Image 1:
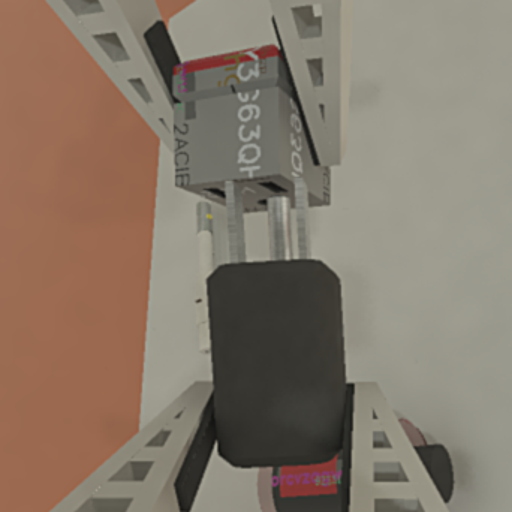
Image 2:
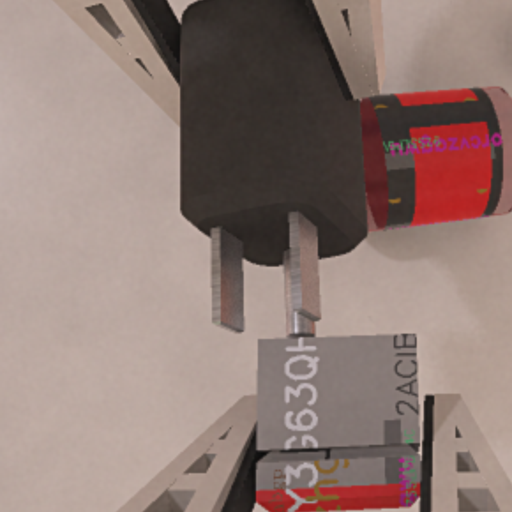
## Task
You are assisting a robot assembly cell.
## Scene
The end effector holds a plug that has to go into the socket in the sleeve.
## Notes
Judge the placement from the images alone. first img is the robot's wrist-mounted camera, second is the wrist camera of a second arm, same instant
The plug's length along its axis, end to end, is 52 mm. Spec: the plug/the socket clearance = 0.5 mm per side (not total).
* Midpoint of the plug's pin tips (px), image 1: [272, 189]
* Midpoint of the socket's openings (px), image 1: [258, 196]
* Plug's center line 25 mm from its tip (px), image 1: [280, 316]
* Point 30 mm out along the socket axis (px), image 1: [261, 333]
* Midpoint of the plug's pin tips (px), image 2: [283, 331]
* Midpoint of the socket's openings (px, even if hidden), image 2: [346, 353]
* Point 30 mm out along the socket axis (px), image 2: [343, 188]
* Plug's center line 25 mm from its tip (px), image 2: [279, 182]
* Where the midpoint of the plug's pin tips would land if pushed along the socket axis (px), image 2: [283, 342]
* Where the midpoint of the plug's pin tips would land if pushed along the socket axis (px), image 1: [272, 180]
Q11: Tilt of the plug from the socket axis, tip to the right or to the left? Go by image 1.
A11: Left
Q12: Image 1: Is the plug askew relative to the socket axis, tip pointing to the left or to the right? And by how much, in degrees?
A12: 3° left
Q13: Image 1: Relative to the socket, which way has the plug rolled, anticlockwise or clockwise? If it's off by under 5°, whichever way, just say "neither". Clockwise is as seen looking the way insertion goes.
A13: Clockwise
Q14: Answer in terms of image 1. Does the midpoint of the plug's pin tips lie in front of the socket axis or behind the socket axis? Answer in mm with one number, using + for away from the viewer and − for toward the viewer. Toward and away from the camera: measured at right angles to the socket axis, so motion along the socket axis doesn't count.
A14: -13
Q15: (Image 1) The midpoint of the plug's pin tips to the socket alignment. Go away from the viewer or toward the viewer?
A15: Away
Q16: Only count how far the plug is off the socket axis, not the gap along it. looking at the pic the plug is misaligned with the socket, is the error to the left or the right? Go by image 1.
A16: to the right
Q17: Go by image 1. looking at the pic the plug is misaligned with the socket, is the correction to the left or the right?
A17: to the left
